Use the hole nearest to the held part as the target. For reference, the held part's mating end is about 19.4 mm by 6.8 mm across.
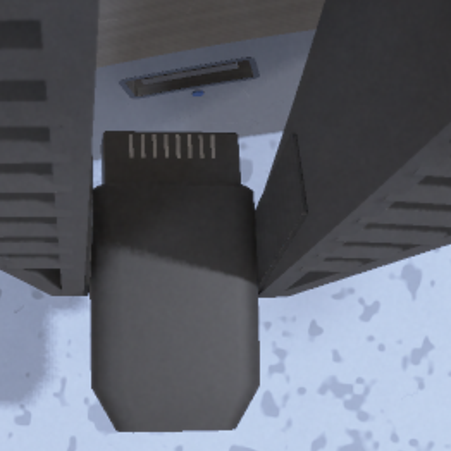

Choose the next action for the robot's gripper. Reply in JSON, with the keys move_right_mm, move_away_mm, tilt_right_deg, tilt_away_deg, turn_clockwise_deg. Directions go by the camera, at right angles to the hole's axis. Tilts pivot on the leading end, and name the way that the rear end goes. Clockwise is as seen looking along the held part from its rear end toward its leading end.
{"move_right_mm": 4.5, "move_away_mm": 6.7, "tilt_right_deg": 4, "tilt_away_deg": -1, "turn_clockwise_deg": -20}

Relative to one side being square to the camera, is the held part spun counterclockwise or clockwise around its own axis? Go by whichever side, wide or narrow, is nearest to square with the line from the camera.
Clockwise
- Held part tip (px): (168, 138)
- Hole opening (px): (190, 78)
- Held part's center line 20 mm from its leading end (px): (173, 274)
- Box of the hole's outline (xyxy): [124, 59, 254, 96]
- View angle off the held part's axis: 72°
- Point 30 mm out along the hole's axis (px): (213, 264)
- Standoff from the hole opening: 11.8 mm
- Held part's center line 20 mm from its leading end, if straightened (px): (183, 273)
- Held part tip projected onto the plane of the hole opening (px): (158, 64)
